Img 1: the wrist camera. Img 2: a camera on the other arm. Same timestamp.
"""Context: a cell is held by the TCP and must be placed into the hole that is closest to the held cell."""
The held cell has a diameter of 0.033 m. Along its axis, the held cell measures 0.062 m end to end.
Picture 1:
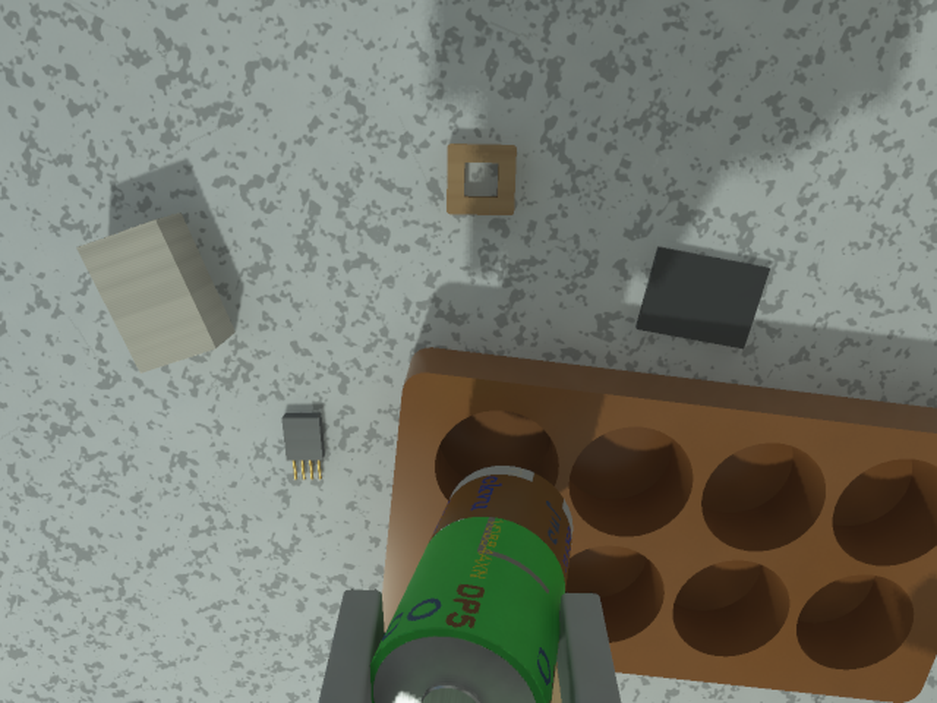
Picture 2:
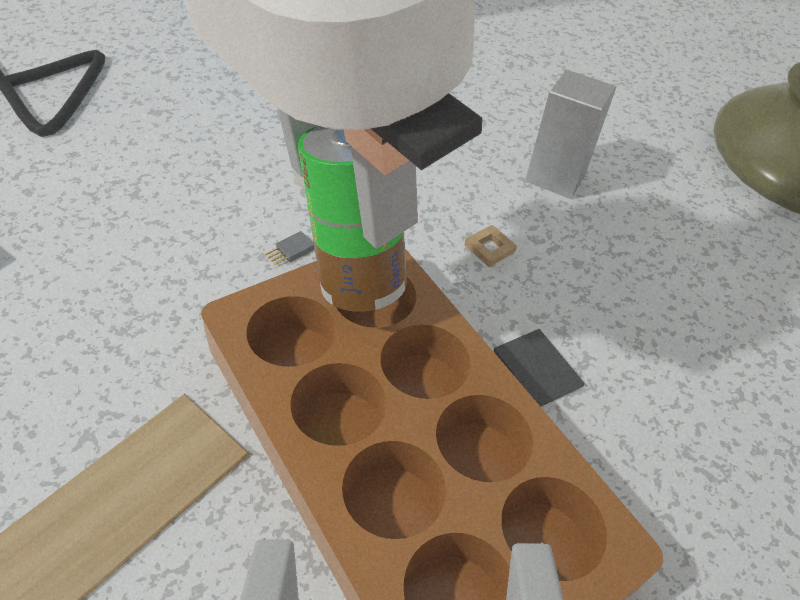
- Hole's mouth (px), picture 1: x=496, y=467
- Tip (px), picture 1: x=508, y=522
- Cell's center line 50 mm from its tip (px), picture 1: x=467, y=662
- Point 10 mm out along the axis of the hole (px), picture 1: x=497, y=486
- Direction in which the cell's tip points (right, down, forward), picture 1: [0.21, -0.29, 0.93]
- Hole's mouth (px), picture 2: x=374, y=294
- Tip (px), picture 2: x=364, y=284
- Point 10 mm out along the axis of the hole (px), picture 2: x=375, y=278
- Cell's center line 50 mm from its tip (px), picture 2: x=351, y=168
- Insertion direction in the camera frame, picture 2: [-0.07, 0.64, 0.76]
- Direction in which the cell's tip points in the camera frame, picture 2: [0.05, 0.76, 0.65]
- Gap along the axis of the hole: 14.5 mm
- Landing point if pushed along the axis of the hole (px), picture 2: x=362, y=307
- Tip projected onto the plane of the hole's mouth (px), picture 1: x=506, y=494
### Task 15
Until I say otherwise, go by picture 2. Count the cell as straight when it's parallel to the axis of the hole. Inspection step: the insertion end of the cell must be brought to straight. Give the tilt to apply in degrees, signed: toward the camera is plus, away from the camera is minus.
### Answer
-9°
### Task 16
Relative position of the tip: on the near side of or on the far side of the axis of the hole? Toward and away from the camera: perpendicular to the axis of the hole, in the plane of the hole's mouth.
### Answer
Near side
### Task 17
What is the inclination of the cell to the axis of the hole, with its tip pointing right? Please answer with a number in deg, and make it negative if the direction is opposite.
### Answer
7
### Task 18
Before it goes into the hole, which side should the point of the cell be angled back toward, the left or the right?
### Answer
It should be angled back toward the left.
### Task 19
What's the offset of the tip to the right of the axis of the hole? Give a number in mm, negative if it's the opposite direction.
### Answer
-4.4
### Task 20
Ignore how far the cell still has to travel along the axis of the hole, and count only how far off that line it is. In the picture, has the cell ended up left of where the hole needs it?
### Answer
Yes
